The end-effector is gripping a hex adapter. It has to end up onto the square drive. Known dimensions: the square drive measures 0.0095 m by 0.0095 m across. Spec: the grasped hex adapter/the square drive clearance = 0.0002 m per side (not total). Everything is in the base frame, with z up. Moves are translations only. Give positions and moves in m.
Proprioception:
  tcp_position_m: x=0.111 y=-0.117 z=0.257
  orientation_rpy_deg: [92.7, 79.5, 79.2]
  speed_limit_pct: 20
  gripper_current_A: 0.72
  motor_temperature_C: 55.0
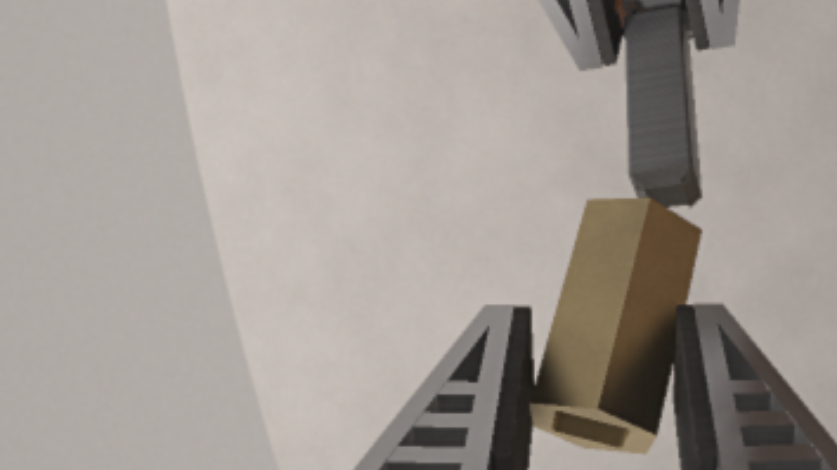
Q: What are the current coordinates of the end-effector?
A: x=0.111 y=-0.117 z=0.257
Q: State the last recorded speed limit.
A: 20%
